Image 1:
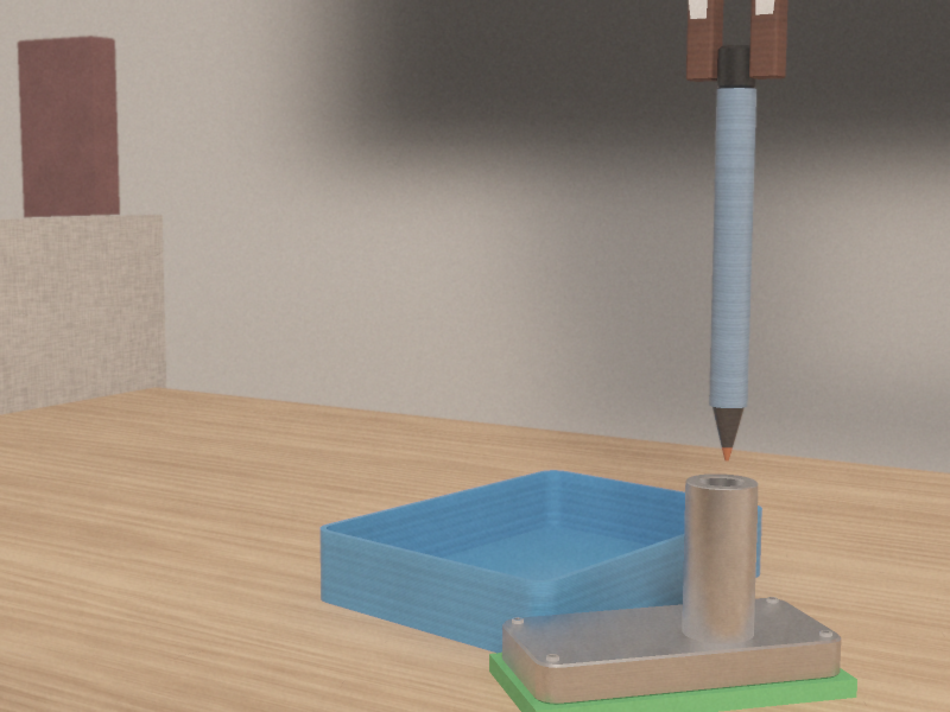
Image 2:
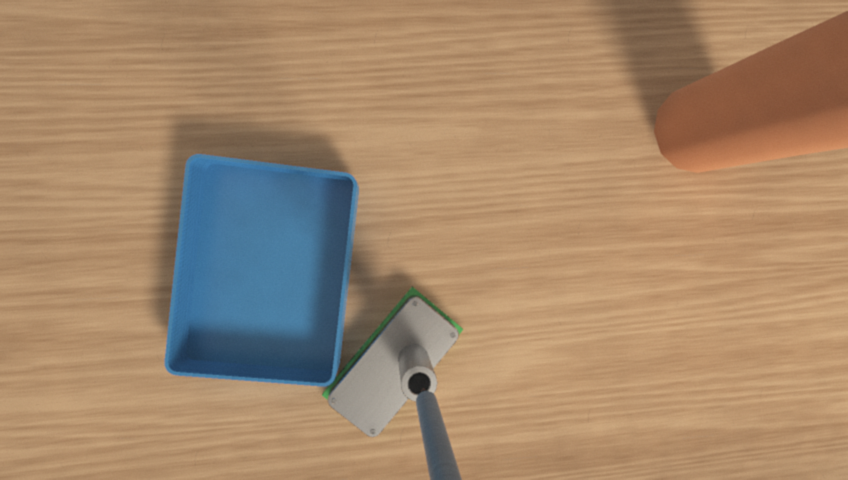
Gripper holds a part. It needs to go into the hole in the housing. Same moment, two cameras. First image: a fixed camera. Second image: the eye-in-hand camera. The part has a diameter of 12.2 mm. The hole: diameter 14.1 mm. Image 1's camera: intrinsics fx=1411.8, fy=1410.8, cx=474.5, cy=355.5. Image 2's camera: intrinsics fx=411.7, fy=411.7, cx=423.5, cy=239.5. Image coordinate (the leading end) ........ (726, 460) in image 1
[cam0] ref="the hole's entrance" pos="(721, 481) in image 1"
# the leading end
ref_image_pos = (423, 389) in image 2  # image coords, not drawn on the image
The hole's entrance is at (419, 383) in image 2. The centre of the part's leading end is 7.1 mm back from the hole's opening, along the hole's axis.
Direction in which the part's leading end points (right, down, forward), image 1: [0.00, 0.99, 0.13]
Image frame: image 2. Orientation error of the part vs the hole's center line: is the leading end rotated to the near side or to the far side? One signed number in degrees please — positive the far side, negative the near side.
0
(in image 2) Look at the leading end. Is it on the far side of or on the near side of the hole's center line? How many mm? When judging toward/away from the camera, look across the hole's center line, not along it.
Far side, 1.2 mm
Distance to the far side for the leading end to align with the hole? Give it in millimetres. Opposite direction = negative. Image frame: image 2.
-1.2
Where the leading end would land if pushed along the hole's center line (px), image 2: (422, 385)
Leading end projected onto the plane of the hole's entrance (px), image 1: (726, 482)
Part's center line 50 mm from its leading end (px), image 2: (432, 428)
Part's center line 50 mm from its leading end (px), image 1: (730, 306)
